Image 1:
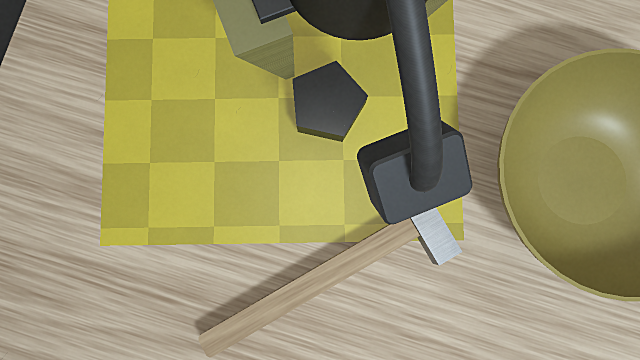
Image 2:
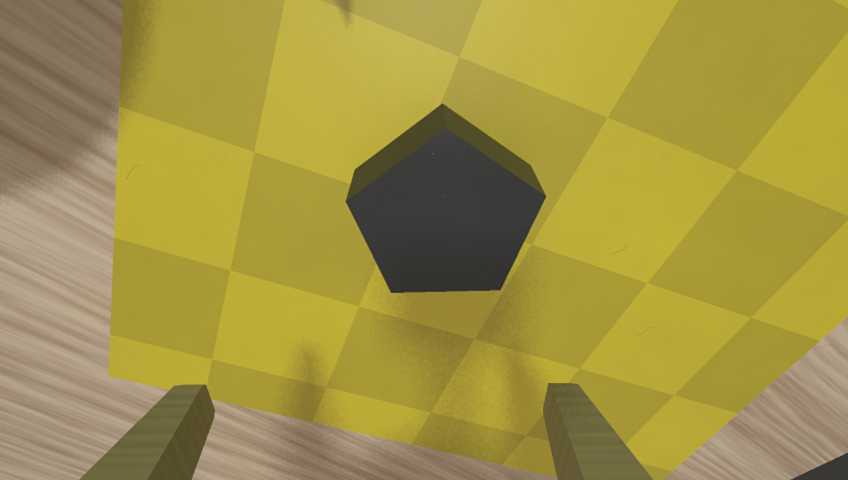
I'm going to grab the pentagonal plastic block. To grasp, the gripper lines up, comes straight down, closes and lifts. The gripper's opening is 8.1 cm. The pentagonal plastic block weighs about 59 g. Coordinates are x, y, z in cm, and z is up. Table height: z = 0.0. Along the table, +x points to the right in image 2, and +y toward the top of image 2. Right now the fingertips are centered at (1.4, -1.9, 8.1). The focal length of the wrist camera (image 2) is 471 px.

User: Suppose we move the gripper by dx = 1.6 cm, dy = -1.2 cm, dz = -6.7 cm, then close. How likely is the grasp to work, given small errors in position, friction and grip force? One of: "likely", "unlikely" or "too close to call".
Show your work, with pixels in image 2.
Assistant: Open fingertips: (327, 273) and (542, 273)
Their height above the table: 1.4 cm
Way in: clear.
The fingers overlap it by 1.0 cm from their tips.
Width at the pads: 4.2 cm
Once gripped, the pads press on it about 20° from head-on.
Weight: about 59 g
Center of mass: (444, 208), 2.5 cm horizontally from the middle of where it's gripped
The pads can hold that.
Answer: likely
